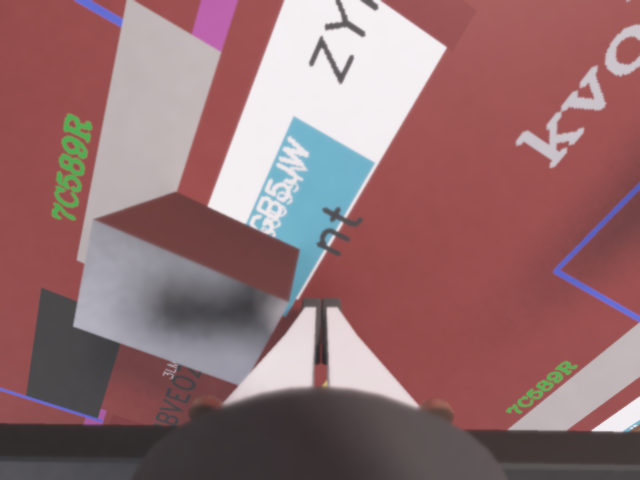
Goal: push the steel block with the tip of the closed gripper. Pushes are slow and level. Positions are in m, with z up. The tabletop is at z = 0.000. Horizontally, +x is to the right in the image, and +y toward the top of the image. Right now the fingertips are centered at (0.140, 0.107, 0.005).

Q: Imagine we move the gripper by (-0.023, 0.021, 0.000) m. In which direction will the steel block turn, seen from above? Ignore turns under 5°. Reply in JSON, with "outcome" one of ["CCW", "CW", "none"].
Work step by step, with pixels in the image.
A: The push goes from (321, 307) to (251, 253).
In the image, it goes mostly left.
The center of mass is at (206, 281). Projected to the push's height, it's at (220, 264).
The push's line passes above the center of mass.
Pushing left, above the center of mass, turns it counterclockwise.
Answer: {"outcome": "CCW"}
